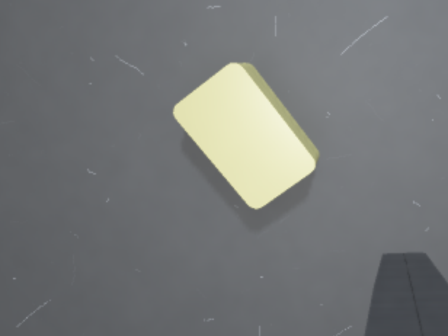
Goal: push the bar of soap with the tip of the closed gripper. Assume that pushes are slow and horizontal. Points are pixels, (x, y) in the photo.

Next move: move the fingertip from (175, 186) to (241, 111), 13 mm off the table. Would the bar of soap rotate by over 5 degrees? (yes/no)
yes
